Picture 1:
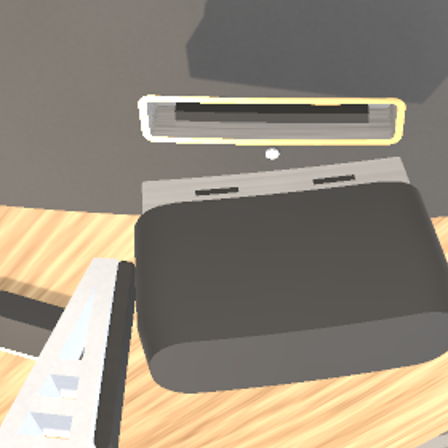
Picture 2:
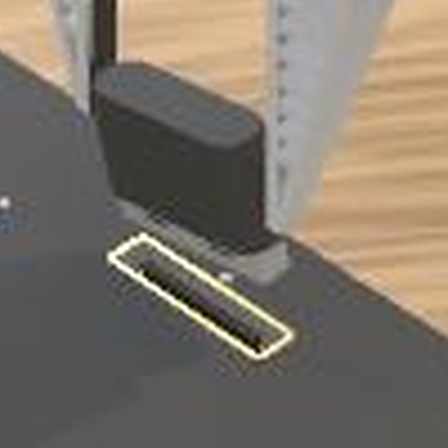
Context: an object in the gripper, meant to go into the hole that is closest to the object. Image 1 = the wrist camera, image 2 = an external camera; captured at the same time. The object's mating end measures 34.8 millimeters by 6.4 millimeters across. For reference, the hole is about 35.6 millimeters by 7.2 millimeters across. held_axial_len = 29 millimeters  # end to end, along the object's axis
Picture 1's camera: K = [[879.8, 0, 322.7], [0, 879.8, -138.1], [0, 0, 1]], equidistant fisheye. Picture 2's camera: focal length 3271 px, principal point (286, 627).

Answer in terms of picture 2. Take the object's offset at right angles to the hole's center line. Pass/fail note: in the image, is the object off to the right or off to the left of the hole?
Off to the right
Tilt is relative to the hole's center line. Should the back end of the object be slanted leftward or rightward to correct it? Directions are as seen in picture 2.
It should be slanted rightward.
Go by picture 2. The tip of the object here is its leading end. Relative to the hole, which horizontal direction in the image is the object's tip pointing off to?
Right
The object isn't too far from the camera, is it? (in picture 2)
Yes, it is.
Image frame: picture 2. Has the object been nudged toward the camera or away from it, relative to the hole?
Away from it
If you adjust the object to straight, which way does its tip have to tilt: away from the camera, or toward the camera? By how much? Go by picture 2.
Away from the camera, 3.5 degrees
